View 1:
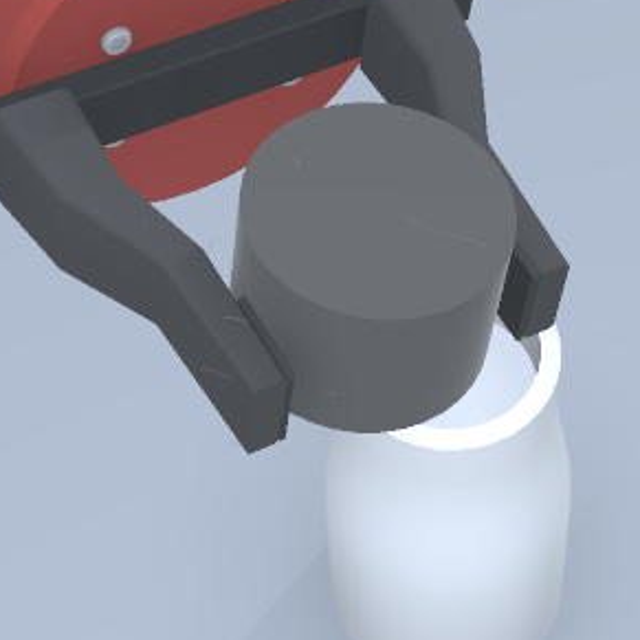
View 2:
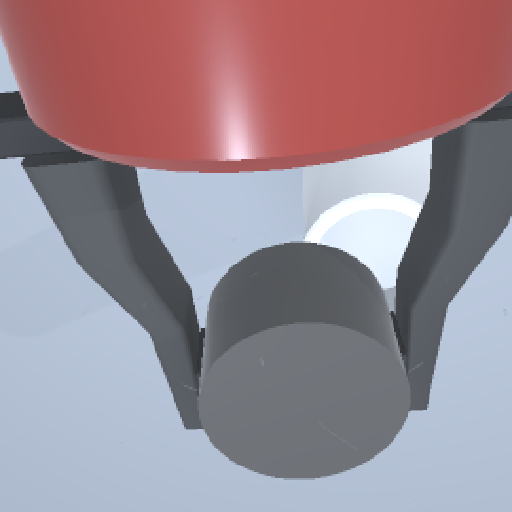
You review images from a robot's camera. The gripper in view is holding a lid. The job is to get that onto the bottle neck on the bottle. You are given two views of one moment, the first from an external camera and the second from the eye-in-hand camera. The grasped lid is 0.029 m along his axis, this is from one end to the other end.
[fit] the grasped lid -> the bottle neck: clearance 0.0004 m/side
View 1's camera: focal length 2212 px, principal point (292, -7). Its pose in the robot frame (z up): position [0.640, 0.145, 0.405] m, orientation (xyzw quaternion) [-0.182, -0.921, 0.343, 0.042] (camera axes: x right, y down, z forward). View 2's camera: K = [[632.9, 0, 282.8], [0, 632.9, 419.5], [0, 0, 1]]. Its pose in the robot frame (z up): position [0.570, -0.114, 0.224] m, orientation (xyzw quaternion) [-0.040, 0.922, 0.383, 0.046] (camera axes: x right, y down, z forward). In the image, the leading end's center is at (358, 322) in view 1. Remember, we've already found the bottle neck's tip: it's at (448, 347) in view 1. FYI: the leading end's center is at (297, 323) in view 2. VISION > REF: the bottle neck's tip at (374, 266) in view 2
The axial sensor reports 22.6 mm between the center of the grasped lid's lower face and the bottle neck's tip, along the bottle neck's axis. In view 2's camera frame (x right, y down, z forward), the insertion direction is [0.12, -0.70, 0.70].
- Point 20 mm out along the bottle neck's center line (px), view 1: (449, 281)
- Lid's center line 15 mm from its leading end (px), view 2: (300, 365)
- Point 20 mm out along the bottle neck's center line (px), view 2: (373, 314)
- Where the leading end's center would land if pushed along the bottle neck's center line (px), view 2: (306, 270)
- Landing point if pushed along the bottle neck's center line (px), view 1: (361, 396)
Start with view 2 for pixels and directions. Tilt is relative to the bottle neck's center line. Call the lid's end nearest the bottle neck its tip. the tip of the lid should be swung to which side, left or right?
right
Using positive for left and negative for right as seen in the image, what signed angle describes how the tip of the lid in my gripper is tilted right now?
8°
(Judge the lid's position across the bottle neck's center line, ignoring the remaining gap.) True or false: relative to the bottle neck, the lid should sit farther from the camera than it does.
False
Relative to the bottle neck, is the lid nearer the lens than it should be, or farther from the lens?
Farther
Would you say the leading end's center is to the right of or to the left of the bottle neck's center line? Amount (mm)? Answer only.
17 mm left
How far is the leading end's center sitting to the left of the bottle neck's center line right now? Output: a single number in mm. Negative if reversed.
+17
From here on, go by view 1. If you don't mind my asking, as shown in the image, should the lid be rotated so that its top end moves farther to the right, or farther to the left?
Its top end should move 7° farther to the left.
